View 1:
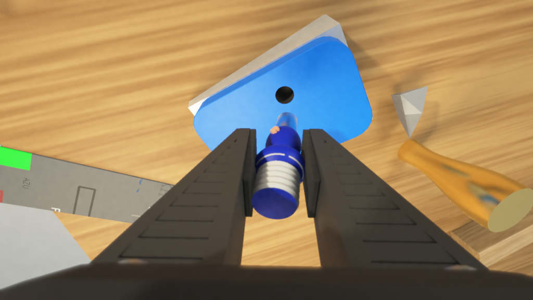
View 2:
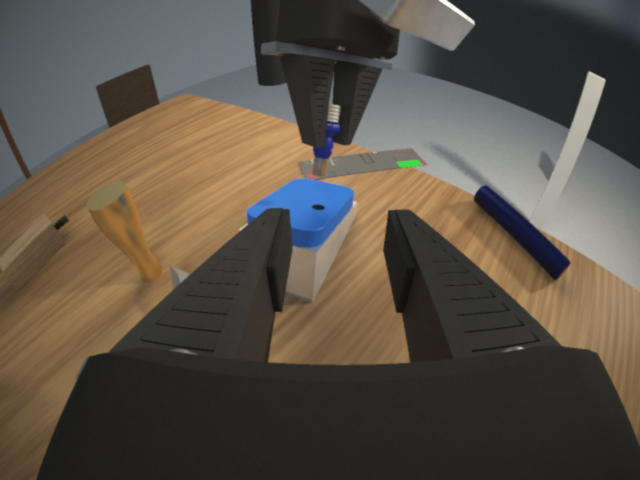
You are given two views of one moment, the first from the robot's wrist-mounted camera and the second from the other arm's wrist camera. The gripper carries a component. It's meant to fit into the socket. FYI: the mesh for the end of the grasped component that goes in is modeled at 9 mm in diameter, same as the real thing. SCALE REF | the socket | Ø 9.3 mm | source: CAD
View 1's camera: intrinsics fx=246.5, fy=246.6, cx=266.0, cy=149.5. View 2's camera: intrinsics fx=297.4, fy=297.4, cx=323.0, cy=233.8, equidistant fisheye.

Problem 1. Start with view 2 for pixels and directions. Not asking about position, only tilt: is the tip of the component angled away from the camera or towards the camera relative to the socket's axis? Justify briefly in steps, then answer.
If it were straight, the component would be seen about 72° from end-on
It's seen about 78° from end-on
Its rear end leans 78 - 72 = 6° away from the camera, so its tip points towards the camera
Answer: towards

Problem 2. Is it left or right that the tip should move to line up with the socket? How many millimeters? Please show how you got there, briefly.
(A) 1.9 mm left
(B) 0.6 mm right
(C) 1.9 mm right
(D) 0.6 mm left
Tip at (318, 174), socket at (318, 207)
Gap along the axis ≈ 22.8 mm
Pushed straight in, it lands at (315, 206)
Its miss has a component of 2.8 px left
Scale that way ≈ 1.45 px/mm
Offset = 2.8 / 1.45 = 1.9 mm
Answer: C

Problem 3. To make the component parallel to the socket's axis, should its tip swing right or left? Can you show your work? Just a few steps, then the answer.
Tip at (318, 174)
30 mm back along its center line: (326, 130)
If it were straight, that would be at (322, 130)
The difference has a component of 3.8 px right
At about 1.58 px/mm, that's 3.8 / 1.58 = 2.4 mm
Its rear end leans asin(2.4 / 30) = 5° that way, so its tip points left
Answer: right

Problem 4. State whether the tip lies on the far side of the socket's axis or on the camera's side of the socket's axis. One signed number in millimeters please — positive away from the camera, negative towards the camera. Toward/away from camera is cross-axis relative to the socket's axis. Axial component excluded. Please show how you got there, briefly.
View 2: tip at (318, 174), socket at (318, 207)
View 1: tip at (287, 121), socket at (284, 95)
Let g be the gap along the axis, d the offset away from view 2's camera, and s the offset to the right in view 2
s ≈ -1.9 mm
In view 2 it looks 21.5 mm out along the axis: 0.91 g + 0.41 d = 21.5
In view 1 it looks 0.0 mm across the axis (right is positive): -0.75 d - 0.66 s = 0.0
Solving: g = 22.9 mm, d = 1.7 mm
Answer: 1.7
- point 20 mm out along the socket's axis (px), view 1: (286, 113)
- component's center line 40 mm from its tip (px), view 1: (276, 186)
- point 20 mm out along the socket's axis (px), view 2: (320, 179)
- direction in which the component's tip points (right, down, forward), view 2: [-0.17, 0.90, 0.40]
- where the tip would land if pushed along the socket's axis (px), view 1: (285, 100)
